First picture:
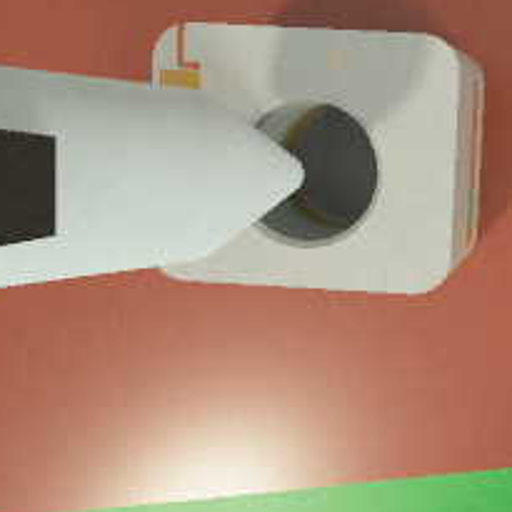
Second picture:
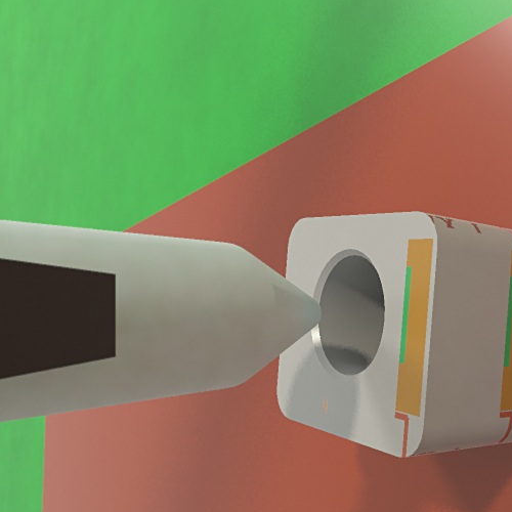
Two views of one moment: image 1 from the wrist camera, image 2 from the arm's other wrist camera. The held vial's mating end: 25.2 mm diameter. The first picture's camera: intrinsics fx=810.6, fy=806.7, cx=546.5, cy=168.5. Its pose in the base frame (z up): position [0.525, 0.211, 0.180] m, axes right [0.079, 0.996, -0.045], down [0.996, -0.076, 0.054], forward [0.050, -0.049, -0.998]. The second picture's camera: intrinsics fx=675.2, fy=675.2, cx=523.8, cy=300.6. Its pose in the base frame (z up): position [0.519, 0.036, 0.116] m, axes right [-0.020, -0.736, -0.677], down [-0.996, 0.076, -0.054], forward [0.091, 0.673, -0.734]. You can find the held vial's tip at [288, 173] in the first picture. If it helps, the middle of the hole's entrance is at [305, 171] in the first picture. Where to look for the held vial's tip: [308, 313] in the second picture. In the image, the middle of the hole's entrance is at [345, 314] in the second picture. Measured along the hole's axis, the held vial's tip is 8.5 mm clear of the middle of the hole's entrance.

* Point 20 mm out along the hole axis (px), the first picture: [261, 178]
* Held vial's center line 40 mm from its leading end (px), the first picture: [69, 175]
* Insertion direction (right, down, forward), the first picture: [0.04, -0.05, 1.00]
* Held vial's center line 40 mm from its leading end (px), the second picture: [126, 317]
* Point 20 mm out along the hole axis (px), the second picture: [254, 310]
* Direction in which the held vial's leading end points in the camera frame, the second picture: [0.38, 0.00, 0.92]
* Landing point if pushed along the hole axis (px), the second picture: [345, 314]
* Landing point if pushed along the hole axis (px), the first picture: [305, 171]

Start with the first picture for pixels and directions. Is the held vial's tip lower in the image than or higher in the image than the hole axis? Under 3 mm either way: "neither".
neither

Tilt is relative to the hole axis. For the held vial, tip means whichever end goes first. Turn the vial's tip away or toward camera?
away

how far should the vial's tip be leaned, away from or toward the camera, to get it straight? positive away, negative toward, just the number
+19°

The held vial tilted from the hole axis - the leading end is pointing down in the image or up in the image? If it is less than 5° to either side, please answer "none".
Down

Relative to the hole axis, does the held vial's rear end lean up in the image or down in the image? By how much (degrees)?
Up, 6°

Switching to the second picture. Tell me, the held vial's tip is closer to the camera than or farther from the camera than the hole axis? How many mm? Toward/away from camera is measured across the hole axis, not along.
0 mm

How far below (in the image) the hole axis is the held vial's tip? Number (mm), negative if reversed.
0
